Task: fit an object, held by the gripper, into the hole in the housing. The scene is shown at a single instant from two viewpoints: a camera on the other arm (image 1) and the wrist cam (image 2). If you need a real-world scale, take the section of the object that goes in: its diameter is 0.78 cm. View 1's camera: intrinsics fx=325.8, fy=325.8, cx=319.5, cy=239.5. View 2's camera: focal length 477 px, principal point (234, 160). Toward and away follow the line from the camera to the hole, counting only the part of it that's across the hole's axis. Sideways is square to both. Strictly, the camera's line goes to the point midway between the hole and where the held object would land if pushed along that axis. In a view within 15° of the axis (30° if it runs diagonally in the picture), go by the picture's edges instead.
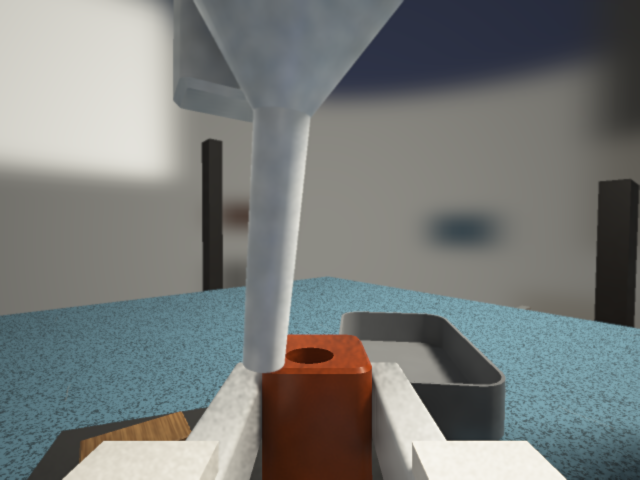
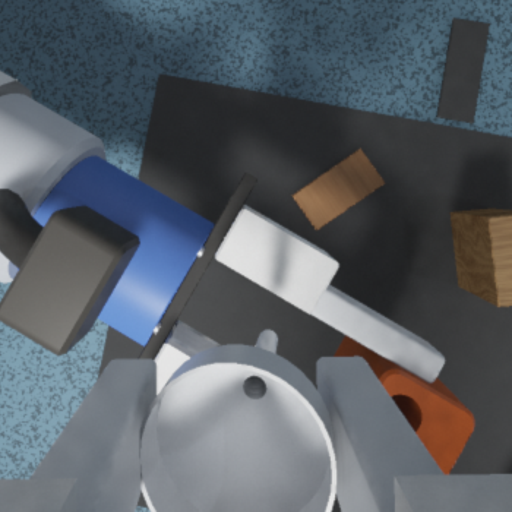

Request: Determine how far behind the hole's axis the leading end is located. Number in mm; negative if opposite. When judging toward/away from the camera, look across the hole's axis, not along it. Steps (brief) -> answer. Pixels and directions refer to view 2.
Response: View 2: leading end at (268, 339), hole at (400, 416)
View 1: leading end at (263, 362), hole at (309, 355)
Let g be the gap along the axis, d the offset away from view 2's camera, and s the offset to the right in view 2
s ≈ -29.6 mm
In view 2 it looks -39.1 mm out along the axis: 0.51 g + 0.85 d + 0.12 s = -39.1
In view 1 it looks -0.9 mm out along the axis: 0.95 g + 0.26 d + 0.18 s = -0.9
Solving: g = 19.3 mm, d = -53.4 mm
Answer: -53.4
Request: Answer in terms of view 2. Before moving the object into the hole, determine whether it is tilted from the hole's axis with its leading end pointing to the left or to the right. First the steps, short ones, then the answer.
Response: Leading end at (268, 339)
50 mm back along its center line: (247, 414)
If it were straight, that would be at (282, 413)
The difference has a component of 32.5 px to the left
At about 4.34 px/mm, that's 32.5 / 4.34 = 7.5 mm
Its tail end leans asin(7.5 / 50) = 9° that way, so its leading end points to the right
Answer: Right
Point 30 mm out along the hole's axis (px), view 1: (309, 266)
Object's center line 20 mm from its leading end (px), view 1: (273, 230)
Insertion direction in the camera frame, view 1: [0.00, 1.00, -0.02]
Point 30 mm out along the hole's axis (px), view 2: (433, 465)
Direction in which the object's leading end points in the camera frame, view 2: [0.17, 0.02, 0.99]
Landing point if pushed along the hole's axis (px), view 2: (265, 321)
